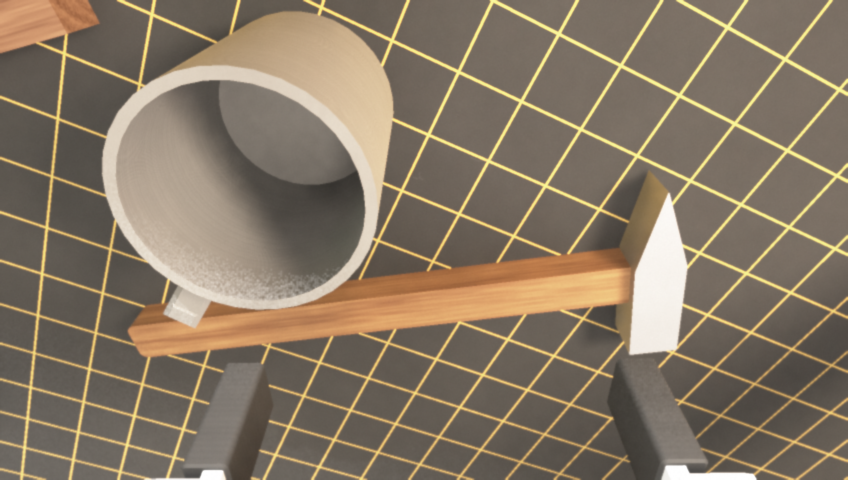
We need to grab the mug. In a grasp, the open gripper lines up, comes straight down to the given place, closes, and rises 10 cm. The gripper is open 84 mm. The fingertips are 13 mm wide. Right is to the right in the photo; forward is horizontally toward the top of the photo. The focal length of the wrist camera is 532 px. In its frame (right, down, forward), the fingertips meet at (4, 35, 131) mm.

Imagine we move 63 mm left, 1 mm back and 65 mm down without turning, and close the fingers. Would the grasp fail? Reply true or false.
false
